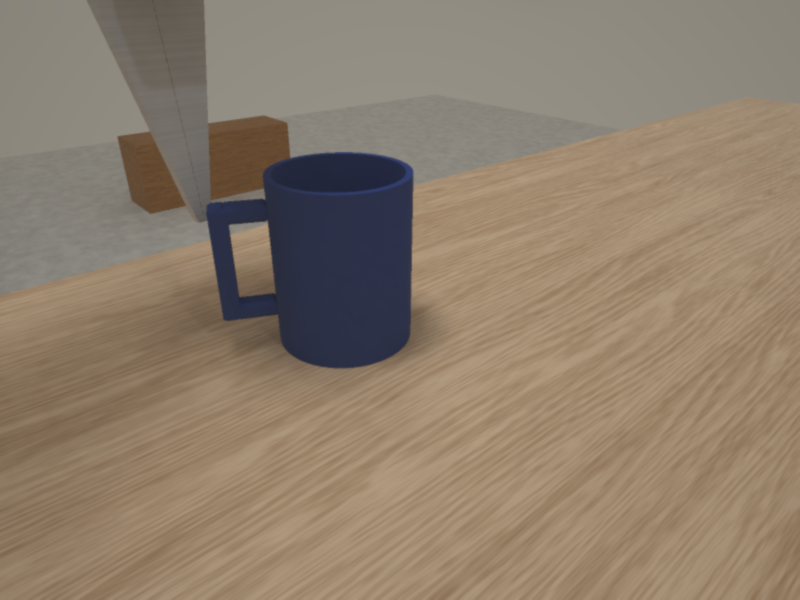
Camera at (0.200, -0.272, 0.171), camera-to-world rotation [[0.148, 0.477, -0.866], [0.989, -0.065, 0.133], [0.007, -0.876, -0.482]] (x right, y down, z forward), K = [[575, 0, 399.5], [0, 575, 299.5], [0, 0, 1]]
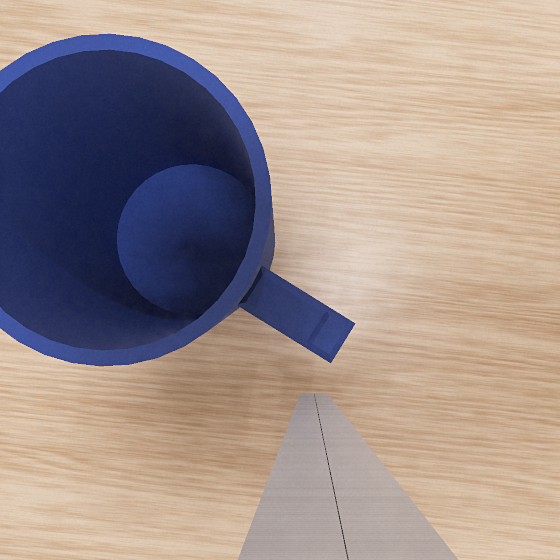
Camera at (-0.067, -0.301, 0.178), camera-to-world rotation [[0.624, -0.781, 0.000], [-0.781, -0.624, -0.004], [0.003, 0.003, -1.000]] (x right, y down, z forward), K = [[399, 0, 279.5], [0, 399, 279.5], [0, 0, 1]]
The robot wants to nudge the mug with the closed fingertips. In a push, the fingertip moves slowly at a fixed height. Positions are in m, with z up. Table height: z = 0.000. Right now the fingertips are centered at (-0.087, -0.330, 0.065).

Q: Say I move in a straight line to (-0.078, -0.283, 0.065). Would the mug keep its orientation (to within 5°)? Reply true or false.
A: true
